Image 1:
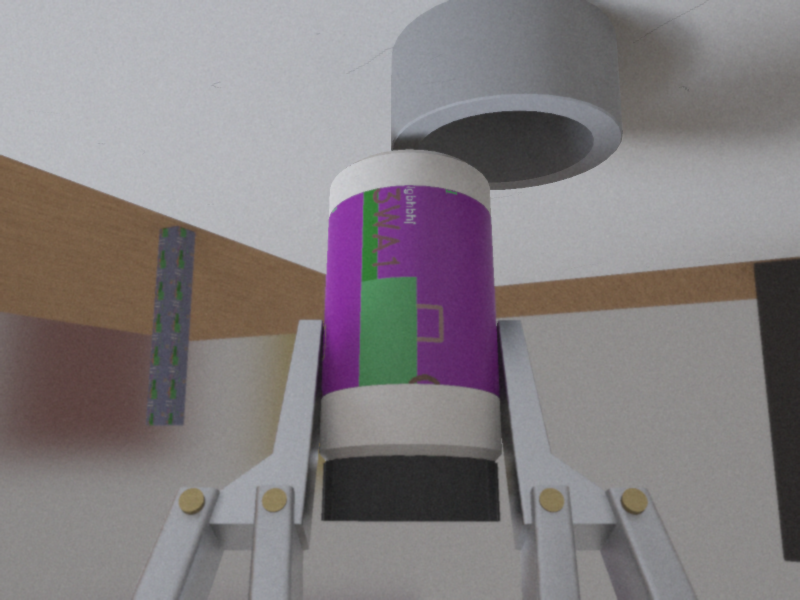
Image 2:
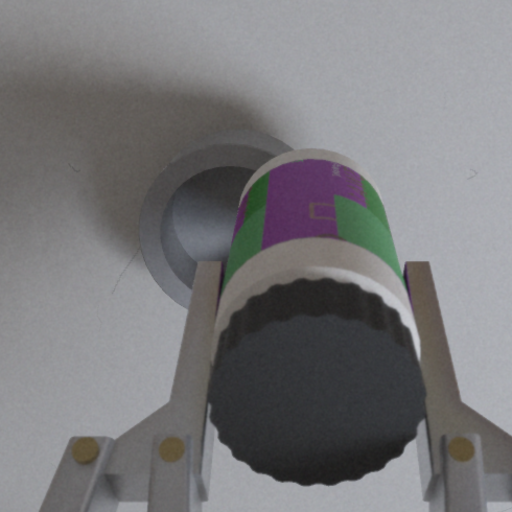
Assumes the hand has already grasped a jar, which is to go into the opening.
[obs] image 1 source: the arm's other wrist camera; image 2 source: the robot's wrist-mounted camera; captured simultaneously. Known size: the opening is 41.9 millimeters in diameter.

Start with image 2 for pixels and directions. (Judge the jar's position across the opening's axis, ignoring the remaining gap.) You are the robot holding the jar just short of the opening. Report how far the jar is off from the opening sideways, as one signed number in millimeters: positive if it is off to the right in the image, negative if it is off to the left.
+21.1 mm

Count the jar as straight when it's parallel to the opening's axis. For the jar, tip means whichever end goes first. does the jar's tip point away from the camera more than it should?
no

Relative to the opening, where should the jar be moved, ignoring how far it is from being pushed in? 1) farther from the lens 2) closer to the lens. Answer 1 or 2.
1

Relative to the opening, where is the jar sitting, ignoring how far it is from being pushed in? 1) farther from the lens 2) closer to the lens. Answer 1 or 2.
2

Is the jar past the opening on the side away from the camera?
No
